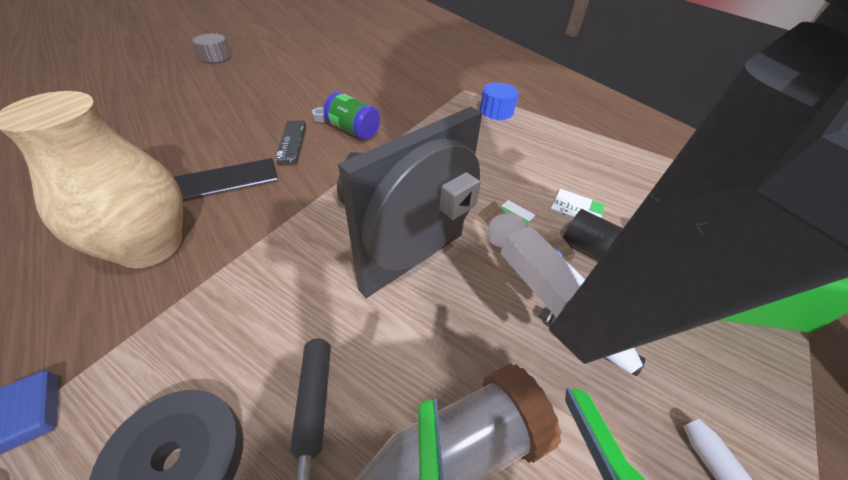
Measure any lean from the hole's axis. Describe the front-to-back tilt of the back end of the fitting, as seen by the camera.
Leaning toward the camera
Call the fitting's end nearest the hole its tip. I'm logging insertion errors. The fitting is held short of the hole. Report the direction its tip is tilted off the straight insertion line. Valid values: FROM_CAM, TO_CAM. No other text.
FROM_CAM
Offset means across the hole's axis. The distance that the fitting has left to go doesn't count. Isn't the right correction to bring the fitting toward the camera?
No
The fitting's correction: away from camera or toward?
Away from the camera.
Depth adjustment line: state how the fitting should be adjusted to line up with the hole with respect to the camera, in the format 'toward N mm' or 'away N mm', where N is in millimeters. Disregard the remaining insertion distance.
away 2 mm
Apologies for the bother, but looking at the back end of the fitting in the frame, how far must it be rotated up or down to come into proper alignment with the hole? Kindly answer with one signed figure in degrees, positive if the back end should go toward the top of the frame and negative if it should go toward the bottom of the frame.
+10°
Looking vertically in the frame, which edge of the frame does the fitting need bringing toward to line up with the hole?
The bottom edge
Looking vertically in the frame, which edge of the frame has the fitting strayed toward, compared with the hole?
The top edge
